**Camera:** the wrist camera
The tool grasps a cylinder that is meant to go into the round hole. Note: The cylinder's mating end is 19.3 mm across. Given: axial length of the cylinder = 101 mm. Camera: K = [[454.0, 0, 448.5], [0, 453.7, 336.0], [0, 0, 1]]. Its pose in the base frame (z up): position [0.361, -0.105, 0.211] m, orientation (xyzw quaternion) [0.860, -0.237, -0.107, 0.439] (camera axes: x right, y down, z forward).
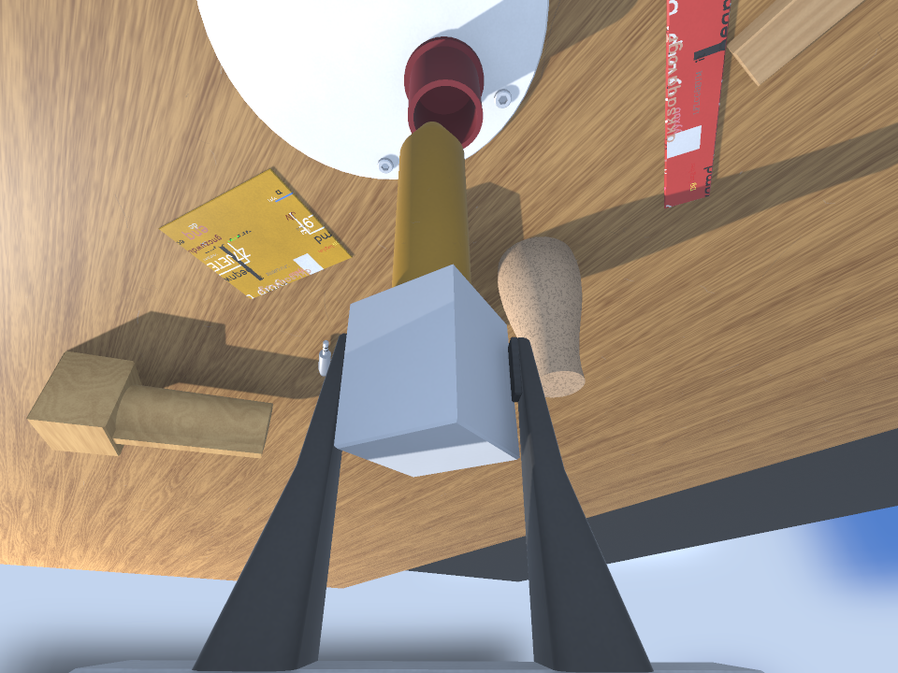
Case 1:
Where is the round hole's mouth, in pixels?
(445, 118)

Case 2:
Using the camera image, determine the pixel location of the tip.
(432, 133)

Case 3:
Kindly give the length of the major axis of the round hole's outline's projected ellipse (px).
64

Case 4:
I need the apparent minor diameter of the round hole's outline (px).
62

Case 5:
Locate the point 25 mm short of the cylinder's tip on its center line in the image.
(432, 188)

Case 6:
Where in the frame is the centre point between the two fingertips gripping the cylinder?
(434, 339)

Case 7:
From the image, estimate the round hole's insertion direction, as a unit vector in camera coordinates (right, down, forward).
[-0.02, -0.81, 0.59]

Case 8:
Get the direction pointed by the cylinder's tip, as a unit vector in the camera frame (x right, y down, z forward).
[-0.02, -0.86, 0.52]

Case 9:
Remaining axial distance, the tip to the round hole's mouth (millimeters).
10 mm

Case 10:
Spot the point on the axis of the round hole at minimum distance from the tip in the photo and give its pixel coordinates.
(446, 135)

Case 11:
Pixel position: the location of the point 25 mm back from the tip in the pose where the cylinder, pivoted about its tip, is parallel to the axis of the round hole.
(432, 181)

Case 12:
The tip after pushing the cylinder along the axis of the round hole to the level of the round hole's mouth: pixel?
(432, 116)

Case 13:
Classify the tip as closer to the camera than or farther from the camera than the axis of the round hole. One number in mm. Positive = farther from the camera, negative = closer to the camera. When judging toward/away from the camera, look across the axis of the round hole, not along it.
-1

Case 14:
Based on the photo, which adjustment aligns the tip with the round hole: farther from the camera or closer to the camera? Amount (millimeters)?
1 mm farther

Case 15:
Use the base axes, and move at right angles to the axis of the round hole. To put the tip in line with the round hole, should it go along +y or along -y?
-y

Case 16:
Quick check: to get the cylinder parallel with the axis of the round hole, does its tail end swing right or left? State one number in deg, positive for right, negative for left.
0

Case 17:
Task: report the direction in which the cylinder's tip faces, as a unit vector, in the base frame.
[0.05, 0.08, -1.00]

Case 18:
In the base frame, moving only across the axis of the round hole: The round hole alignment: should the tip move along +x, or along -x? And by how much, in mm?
3 mm +x

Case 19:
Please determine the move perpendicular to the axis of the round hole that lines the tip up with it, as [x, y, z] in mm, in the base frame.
[3.3, -2.8, 0.0]

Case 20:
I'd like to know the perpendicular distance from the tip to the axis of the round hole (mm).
4
